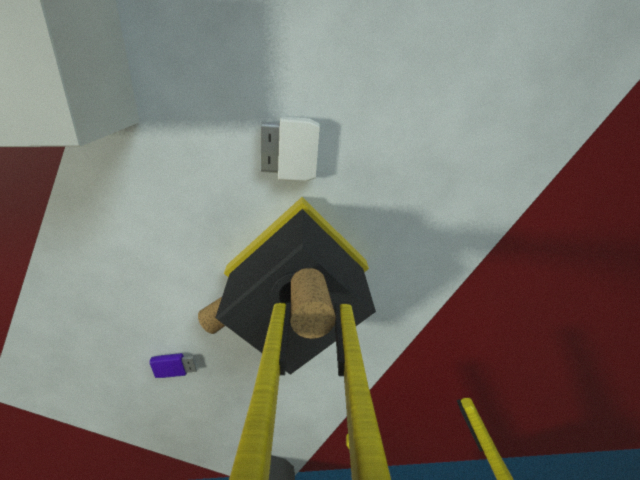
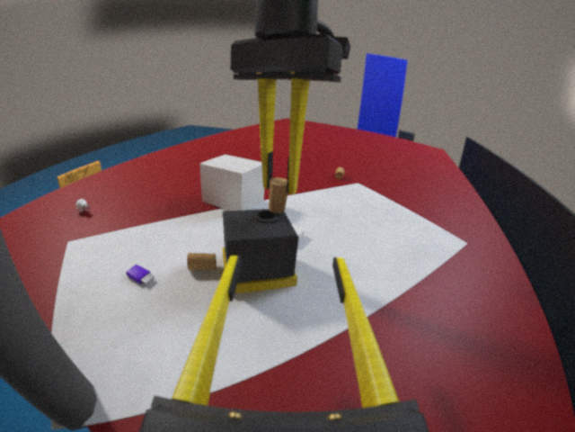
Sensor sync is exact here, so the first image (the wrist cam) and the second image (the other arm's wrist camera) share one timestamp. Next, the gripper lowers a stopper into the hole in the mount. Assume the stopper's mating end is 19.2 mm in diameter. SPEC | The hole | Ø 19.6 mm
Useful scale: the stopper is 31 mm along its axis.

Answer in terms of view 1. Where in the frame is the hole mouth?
(296, 296)
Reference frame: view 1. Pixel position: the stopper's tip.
(308, 283)
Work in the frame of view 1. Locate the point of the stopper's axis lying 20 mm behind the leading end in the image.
(311, 305)
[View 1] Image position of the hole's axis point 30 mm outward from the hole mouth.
(296, 331)
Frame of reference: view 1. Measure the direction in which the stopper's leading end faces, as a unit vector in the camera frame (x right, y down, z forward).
[-0.09, -0.44, 0.89]
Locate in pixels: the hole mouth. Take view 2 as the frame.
(266, 214)
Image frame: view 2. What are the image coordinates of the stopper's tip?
(276, 208)
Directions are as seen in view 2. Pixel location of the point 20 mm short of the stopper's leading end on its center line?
(278, 191)
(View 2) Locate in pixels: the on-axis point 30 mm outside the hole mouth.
(267, 188)
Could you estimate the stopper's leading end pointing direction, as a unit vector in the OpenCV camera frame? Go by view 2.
[-0.12, 0.86, 0.49]
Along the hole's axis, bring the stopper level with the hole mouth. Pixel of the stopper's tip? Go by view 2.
(276, 212)
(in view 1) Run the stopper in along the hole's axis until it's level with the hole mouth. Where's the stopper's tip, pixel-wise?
(307, 278)
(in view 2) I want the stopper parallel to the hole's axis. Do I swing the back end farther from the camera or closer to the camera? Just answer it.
farther
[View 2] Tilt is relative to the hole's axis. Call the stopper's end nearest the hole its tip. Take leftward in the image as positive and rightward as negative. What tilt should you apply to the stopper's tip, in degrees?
-3°
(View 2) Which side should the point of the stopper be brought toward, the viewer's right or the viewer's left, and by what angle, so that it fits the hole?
The viewer's right, 3°
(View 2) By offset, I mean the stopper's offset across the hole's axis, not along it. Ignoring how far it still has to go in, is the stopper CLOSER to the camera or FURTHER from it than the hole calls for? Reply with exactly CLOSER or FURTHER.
FURTHER
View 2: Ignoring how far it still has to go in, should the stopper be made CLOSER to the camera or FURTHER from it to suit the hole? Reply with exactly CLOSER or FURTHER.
CLOSER
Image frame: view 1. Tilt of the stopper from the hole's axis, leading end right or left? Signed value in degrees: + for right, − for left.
-3
